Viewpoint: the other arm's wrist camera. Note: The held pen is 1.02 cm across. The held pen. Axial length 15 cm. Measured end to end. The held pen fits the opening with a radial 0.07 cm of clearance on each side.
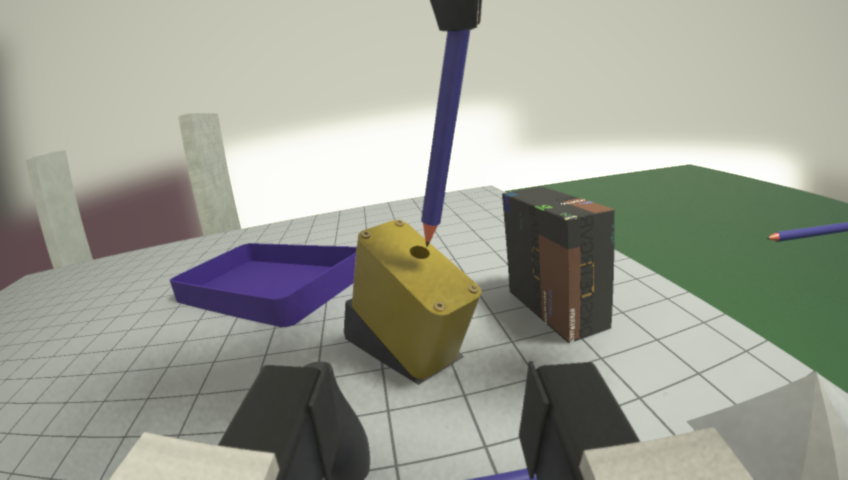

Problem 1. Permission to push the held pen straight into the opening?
No. Swing the held pen's rear end 4 degrees to the right and 10 degrees toward the viewer, pivoting on its leading end. Move the held pen 3.2 mm to the left and 10.1 mm away from the viewer. Then guide it straight in.
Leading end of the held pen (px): (427, 246)
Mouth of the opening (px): (419, 252)
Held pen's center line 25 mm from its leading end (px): (433, 203)
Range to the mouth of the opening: 24.1 cm
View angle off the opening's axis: 51 degrees
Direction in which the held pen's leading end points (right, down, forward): [-0.13, 0.88, 0.46]
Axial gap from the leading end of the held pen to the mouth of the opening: 13.0 mm
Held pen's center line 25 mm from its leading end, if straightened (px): (435, 207)
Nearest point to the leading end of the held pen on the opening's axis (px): (423, 234)
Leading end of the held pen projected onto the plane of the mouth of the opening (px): (422, 264)
